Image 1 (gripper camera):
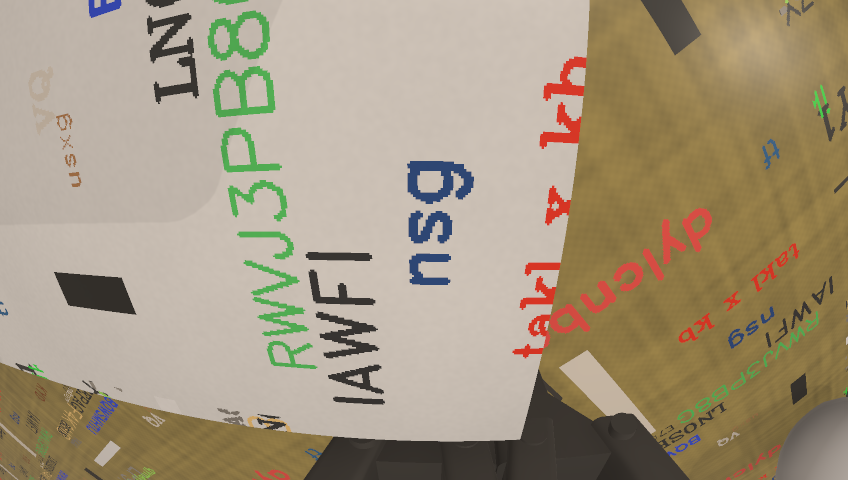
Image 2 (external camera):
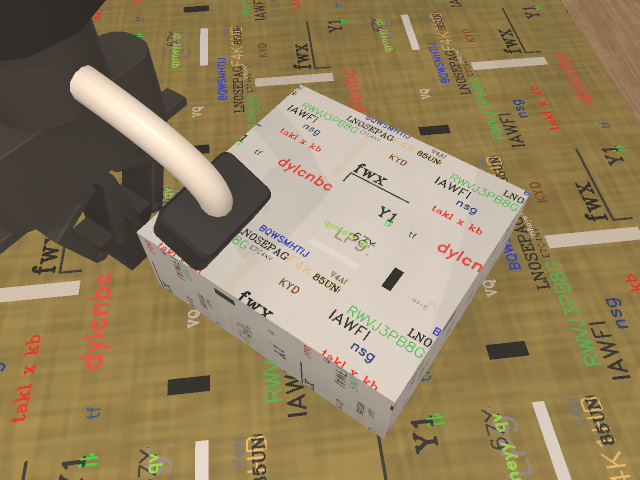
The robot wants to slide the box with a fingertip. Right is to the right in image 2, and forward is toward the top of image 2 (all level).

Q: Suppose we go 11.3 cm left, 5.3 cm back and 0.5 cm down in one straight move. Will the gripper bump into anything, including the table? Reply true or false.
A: false
